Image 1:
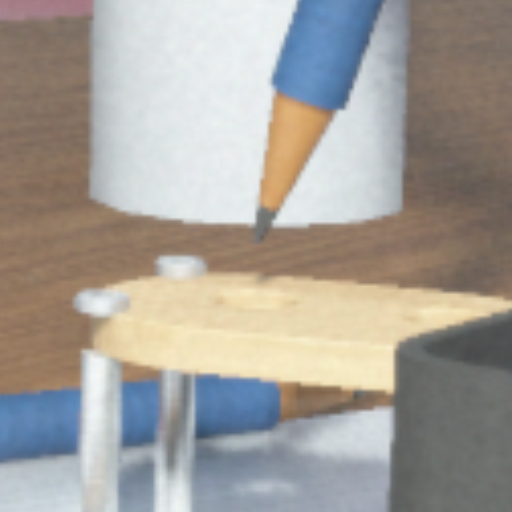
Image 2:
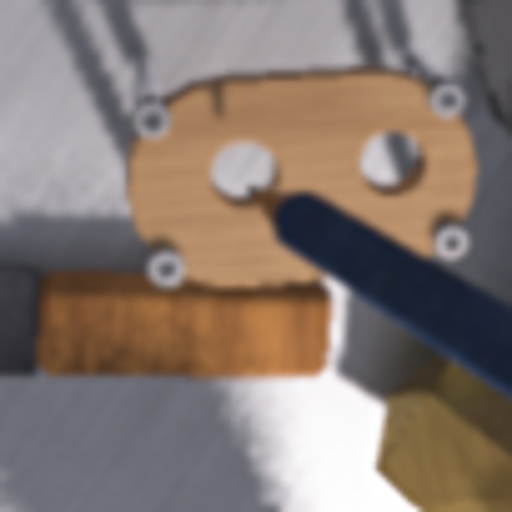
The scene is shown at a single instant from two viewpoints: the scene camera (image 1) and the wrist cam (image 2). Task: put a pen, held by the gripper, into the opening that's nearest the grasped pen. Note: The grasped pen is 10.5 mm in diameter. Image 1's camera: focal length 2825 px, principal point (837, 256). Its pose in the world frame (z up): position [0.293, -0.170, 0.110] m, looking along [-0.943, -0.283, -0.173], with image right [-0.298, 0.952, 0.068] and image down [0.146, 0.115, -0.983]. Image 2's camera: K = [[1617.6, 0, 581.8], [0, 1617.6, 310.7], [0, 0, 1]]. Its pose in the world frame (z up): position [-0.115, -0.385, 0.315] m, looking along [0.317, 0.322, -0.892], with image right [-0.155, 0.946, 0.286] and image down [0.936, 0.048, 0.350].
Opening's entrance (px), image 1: (256, 298)
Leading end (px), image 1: (256, 241)
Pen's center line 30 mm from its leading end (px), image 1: (329, 32)
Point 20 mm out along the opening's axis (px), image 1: (260, 150)
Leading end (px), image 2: (249, 188)
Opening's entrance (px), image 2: (244, 174)
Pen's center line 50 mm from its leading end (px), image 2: (384, 272)
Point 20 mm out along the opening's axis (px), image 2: (257, 207)
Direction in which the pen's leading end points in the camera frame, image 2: [-0.56, -0.31, 0.77]
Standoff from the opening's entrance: 7.8 mm
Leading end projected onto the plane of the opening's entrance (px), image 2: (244, 176)
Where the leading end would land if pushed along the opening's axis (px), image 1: (254, 299)
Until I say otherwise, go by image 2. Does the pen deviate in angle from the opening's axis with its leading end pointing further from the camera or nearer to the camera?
Nearer
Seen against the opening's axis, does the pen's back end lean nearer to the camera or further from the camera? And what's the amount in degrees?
Further, 5°
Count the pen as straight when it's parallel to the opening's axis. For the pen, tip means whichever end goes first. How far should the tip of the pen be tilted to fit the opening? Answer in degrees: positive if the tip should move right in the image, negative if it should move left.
+17°
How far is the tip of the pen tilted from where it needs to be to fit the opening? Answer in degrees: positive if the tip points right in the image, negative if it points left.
-17°
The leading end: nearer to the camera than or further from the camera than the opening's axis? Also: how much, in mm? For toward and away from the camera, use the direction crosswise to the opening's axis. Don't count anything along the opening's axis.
Further, 0.3 mm
